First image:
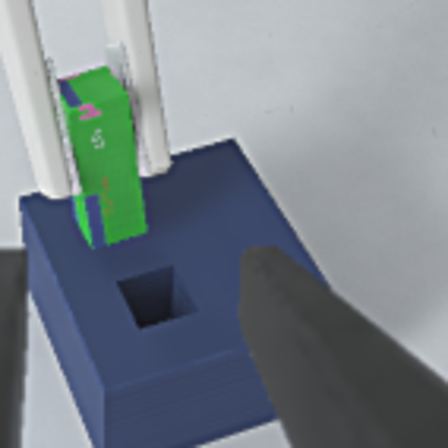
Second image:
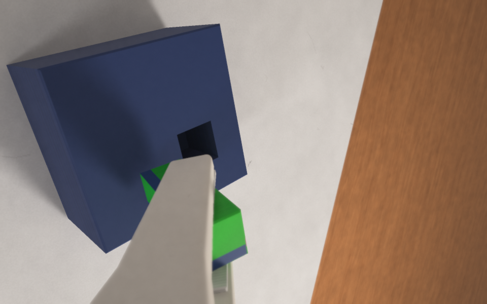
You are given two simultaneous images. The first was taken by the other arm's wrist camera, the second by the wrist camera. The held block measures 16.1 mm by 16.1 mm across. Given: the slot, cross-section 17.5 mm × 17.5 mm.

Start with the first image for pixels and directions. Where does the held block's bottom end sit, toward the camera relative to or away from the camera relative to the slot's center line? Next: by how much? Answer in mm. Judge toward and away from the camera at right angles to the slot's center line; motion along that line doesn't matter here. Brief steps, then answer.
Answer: The first image: leading end at [110, 225], slot at [156, 296]
The second image: leading end at [164, 183], slot at [198, 146]
Let g be the gap along the axis, d the offset away from the first image's camera, and s the offset to the right in the first image
s ≈ -13.1 mm
In the first image it looks 19.3 mm out along the axis: 0.61 g + 0.79 d + 0.03 s = 19.3
In the second image it looks -8.0 mm out along the axis: 0.6 g - 0.77 d - 0.2 s = -8.0
Solving: g = 7.2 mm, d = 19.4 mm
Answer: away, 19.4 mm
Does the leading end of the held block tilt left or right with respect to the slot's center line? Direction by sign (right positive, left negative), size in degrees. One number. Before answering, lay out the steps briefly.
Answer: Leading end at [110, 225]
30 mm back along its center line: [96, 139]
If it were straight, that would be at [109, 151]
The difference has a component of 13.2 px left
At about 3.75 px/mm, that's 13.2 / 3.75 = 3.5 mm
Its tail end leans asin(3.5 / 30) = 7° that way, so its leading end points right
Answer: +7
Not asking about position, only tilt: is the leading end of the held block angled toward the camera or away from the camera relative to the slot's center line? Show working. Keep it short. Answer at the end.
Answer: Leading end at [110, 225]
30 mm back along its center line: [96, 139]
If it were straight, that would be at [109, 151]
The difference has a component of 13.1 px away from the camera
At about 2.65 px/mm, that's 13.1 / 2.65 = 4.9 mm
Its tail end leans asin(4.9 / 30) = 9° that way, so its leading end points toward the camera
Answer: toward
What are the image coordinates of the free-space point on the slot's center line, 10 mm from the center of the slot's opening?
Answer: [157, 273]
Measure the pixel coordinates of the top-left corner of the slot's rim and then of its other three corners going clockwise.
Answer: [116, 281], [174, 264], [198, 311], [139, 329]
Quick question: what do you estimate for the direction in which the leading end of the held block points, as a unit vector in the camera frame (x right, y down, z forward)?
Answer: [0.14, 0.80, 0.58]
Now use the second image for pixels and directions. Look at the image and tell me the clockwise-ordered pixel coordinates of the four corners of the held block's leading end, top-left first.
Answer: [141, 173], [178, 159], [186, 193], [150, 207]
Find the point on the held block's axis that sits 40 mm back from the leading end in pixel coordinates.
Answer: [210, 233]
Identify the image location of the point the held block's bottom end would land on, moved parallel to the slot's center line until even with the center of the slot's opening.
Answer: [155, 179]
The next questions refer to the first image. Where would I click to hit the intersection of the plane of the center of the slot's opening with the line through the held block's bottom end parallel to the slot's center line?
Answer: [110, 242]
